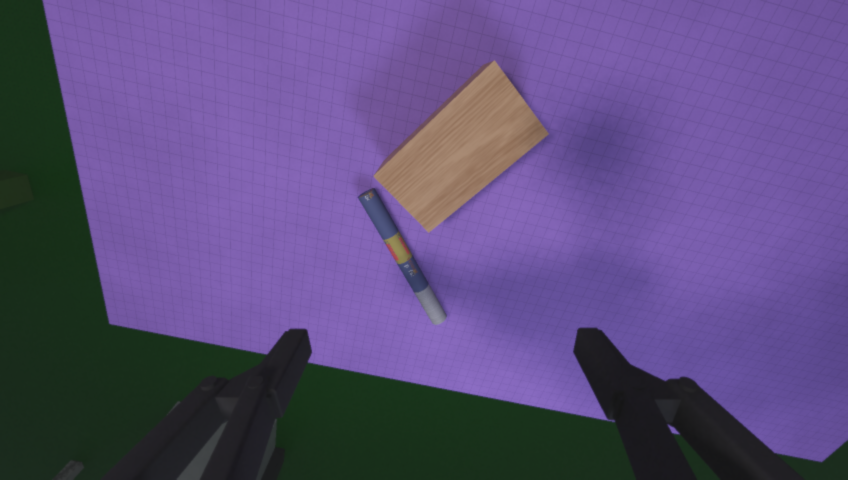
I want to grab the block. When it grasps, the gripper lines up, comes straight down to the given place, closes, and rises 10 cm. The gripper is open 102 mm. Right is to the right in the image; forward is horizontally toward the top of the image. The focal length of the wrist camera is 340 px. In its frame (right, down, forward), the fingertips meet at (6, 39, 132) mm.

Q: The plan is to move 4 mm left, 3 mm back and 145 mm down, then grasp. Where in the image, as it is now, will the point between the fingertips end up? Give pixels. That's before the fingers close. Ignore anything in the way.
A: (432, 214)

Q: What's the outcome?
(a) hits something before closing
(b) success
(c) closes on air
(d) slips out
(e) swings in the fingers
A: d

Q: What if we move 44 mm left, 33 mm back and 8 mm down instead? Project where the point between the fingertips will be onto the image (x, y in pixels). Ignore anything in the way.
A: (342, 384)

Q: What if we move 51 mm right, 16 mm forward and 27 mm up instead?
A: (617, 364)

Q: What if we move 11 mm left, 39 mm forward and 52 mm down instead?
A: (418, 201)

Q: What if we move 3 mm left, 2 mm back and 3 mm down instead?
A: (433, 338)

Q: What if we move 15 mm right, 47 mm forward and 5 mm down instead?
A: (488, 222)

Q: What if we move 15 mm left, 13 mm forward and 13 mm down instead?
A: (404, 291)

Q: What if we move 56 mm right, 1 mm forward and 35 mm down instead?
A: (556, 289)
